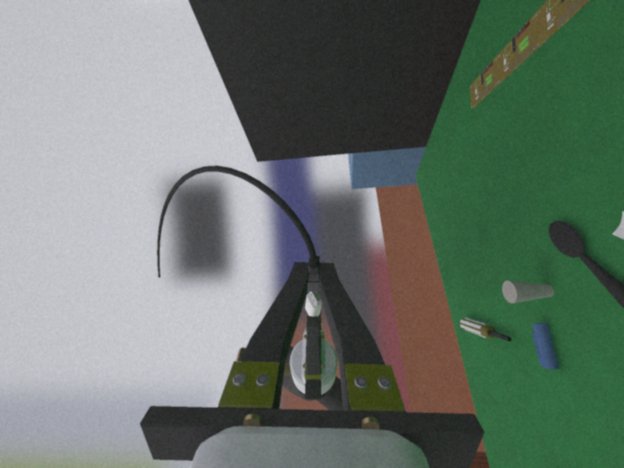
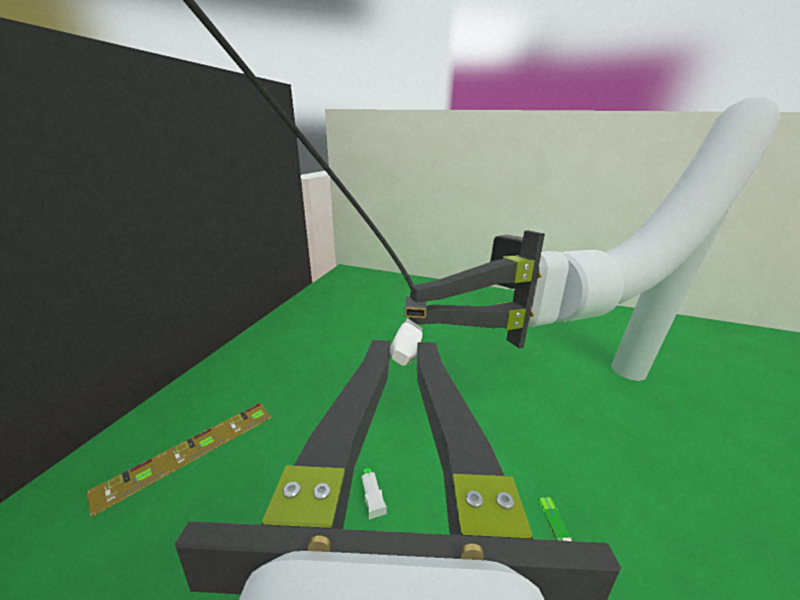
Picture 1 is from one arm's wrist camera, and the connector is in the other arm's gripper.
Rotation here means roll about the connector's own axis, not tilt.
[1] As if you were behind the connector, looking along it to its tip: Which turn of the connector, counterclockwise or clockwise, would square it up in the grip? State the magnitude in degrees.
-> Counterclockwise, 30°
